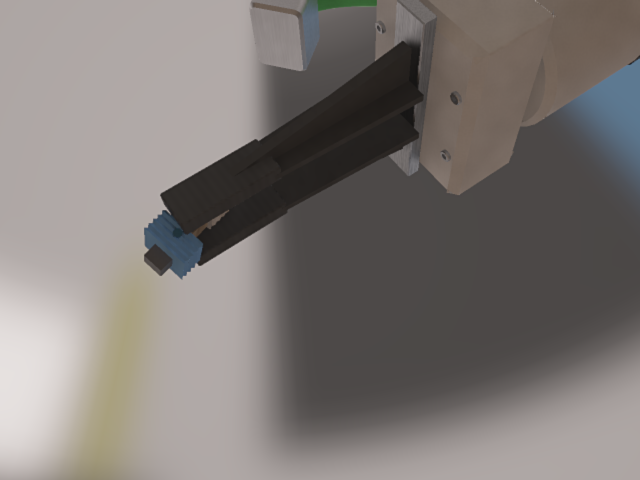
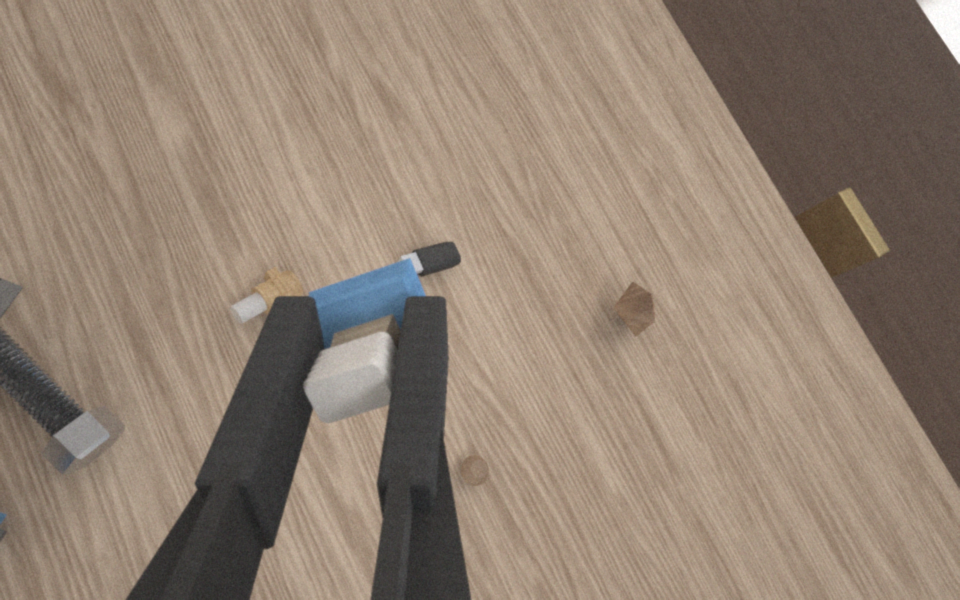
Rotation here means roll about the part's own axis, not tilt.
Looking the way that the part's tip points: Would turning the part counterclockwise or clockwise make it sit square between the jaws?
Clockwise
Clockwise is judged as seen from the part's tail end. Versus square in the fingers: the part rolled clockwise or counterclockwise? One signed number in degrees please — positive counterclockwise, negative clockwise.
19
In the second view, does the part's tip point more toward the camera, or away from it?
Away
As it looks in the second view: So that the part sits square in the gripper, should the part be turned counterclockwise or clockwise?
Clockwise
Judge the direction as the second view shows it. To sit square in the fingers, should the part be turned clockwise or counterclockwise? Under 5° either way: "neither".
Clockwise
